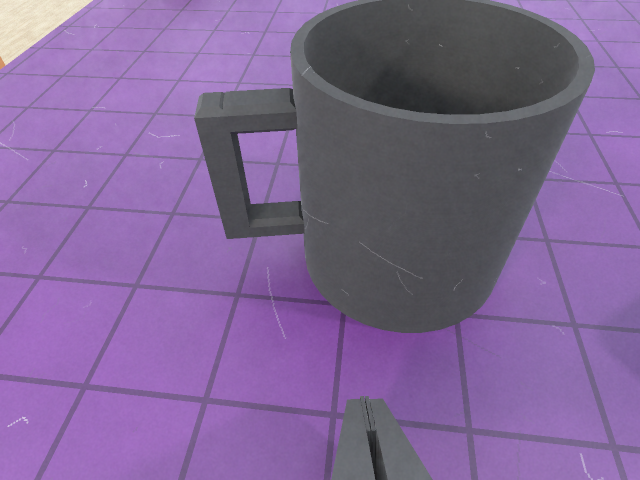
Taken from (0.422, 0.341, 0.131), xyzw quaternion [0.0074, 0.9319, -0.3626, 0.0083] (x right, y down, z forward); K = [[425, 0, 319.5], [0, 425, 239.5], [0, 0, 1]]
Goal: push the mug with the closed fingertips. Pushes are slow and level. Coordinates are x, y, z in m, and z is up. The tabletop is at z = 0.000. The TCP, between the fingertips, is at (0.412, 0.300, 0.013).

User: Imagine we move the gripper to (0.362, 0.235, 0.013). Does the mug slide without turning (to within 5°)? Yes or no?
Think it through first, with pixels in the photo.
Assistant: The push goes from (364, 425) to (483, 242).
In the photo, it goes mostly up.
The center of mass is at (393, 184). Projected to the push's height, it's at (387, 229).
The push's line passes right of the center of mass.
Pushing up, right of the center of mass, turns it counterclockwise.
Answer: No
